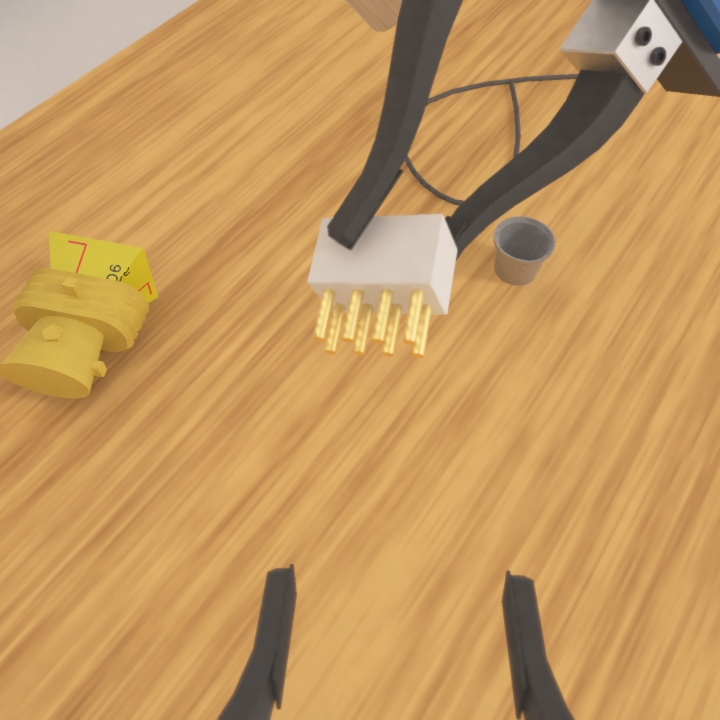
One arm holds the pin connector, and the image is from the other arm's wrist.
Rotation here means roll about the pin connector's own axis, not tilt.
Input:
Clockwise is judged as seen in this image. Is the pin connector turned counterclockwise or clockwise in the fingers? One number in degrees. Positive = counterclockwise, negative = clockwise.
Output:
-27
